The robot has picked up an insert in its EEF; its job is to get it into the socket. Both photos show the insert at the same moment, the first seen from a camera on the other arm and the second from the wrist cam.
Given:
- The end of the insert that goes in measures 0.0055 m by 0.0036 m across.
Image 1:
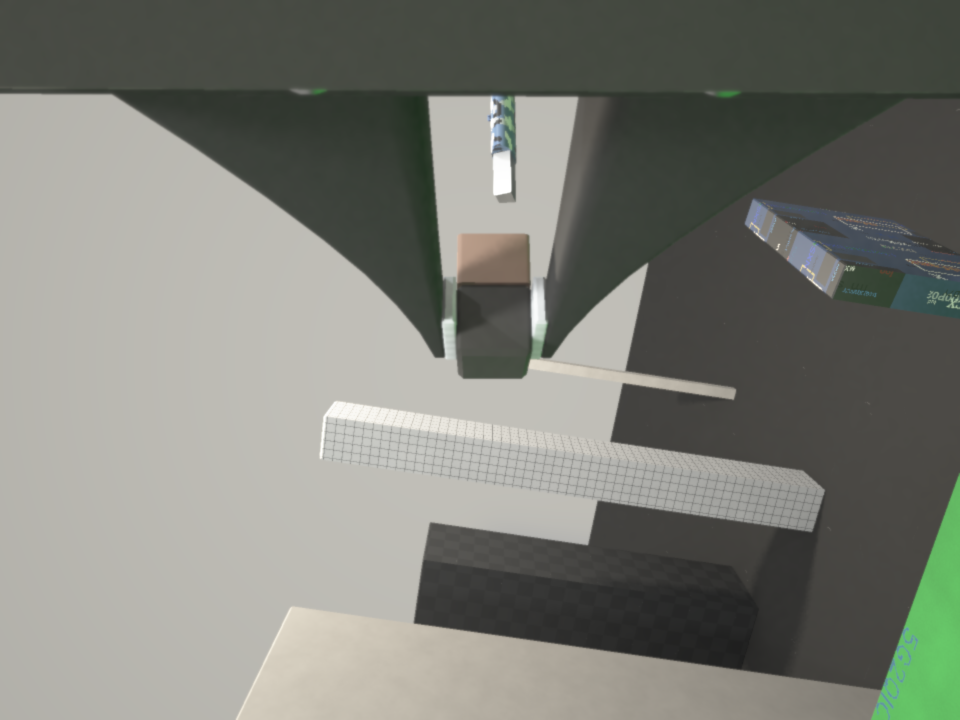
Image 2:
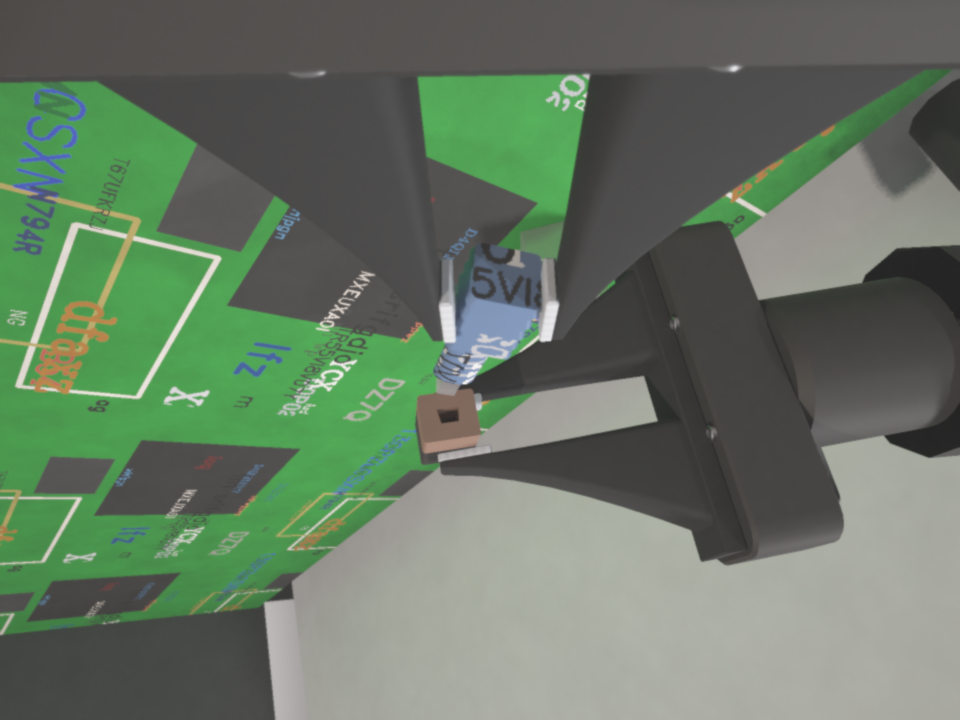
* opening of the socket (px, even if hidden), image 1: (492, 253)
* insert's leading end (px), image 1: (505, 198)
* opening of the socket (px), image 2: (448, 415)
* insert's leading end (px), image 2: (445, 388)
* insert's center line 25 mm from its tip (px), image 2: (468, 346)
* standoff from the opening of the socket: 14 mm
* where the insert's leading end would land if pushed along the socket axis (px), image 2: (442, 406)
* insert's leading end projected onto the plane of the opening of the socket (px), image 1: (505, 256)
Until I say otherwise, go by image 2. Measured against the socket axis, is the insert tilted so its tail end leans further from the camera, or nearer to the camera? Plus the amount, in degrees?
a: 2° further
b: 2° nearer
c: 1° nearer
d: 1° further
a
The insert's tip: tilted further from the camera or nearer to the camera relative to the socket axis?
nearer
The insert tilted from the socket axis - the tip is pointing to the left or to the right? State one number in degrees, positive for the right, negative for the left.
-8
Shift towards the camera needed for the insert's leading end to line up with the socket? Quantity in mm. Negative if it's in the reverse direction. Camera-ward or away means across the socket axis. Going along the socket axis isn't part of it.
+2
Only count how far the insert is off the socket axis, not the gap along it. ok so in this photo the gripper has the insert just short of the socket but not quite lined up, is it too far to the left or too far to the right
too far to the left
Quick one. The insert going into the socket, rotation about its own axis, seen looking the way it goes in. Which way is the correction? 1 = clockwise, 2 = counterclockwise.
2
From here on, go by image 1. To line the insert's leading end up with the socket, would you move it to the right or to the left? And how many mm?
3 mm left
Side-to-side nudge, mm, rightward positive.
-3 mm
